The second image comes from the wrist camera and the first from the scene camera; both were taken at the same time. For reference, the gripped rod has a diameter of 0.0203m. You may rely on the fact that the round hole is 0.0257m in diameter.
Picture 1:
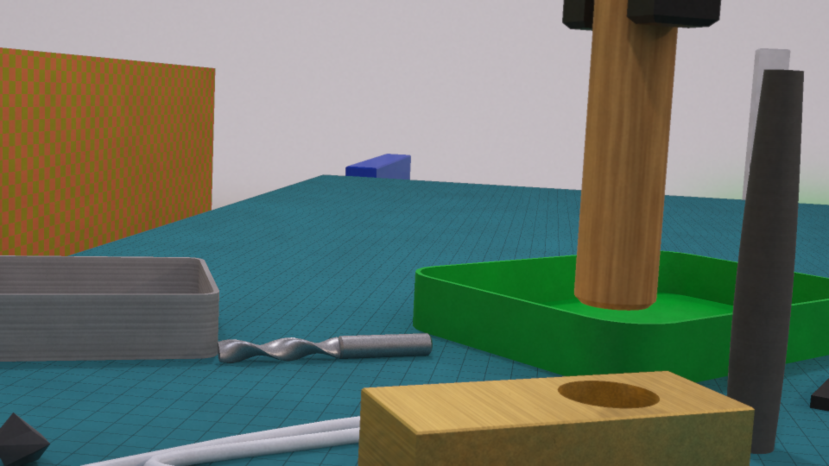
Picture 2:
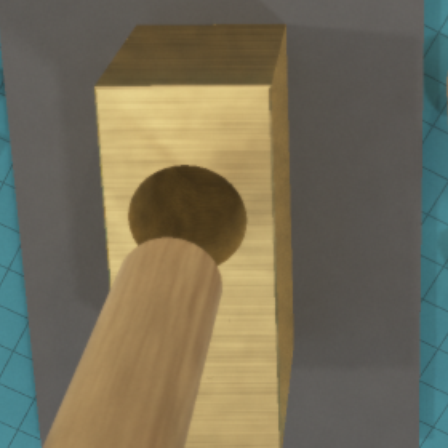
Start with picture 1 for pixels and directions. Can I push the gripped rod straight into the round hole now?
Yes. It's lined up and straight, so guide it straight in.
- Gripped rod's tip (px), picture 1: (614, 303)
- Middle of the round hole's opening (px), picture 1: (608, 393)
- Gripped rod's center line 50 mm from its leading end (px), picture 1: (629, 103)
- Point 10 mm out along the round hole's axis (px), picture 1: (611, 355)
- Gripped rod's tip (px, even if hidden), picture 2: (171, 279)
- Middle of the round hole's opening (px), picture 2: (187, 219)
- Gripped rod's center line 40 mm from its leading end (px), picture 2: (126, 414)
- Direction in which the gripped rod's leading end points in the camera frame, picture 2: [0.00, -0.27, 0.96]
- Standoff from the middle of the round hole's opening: 23.5 mm
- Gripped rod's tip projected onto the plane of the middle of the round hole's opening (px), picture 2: (190, 221)
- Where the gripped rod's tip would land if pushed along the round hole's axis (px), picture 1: (607, 394)
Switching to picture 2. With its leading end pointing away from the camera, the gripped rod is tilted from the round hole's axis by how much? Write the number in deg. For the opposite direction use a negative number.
0
